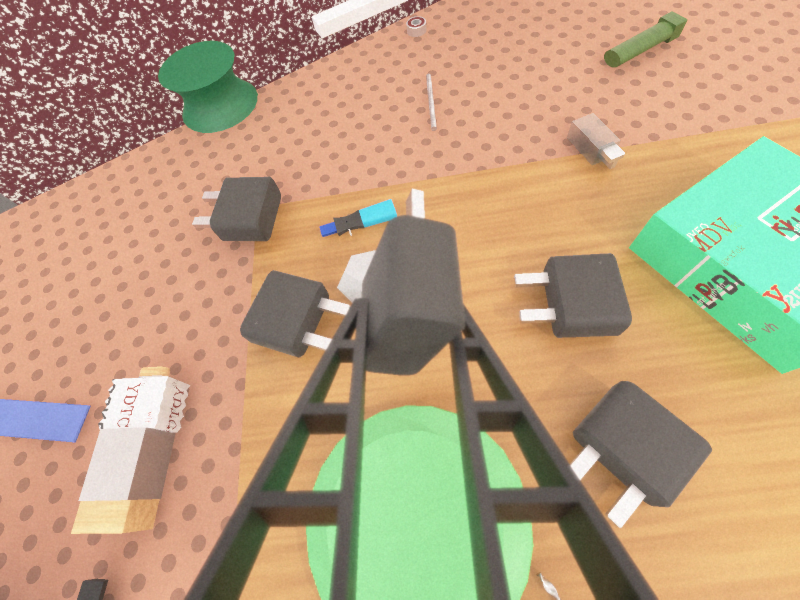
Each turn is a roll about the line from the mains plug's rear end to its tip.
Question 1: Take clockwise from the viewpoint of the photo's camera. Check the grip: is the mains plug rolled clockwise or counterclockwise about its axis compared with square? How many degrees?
clockwise, 18 degrees
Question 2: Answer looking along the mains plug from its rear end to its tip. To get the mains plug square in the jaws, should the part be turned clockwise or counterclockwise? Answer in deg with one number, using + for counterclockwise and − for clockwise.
18
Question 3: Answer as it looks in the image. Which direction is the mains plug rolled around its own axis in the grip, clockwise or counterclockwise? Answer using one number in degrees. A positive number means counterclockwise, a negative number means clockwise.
-18
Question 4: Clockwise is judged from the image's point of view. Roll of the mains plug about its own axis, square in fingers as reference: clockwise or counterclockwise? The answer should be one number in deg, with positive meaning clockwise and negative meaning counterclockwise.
18
